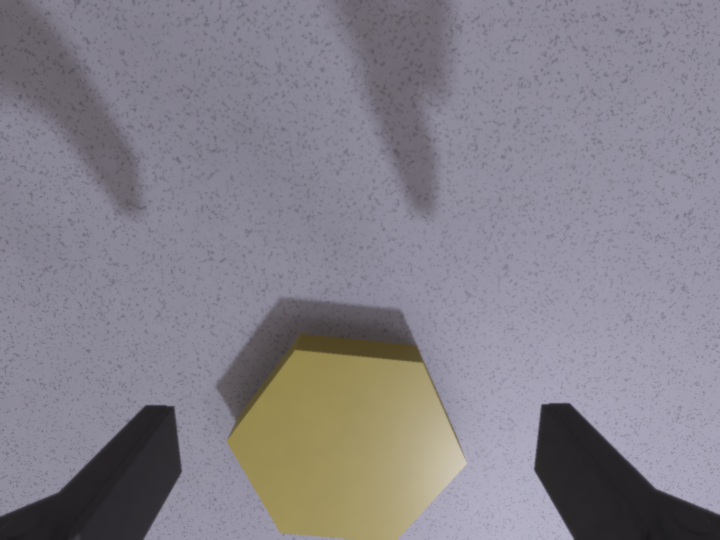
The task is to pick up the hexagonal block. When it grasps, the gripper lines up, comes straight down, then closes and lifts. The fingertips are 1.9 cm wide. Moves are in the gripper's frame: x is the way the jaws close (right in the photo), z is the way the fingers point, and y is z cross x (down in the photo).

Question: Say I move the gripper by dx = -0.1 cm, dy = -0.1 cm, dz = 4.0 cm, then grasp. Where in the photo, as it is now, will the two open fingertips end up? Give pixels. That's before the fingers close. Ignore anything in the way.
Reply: [222, 363] and [485, 362]

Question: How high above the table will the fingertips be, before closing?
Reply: 1.7 cm

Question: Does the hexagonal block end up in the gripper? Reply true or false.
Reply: false
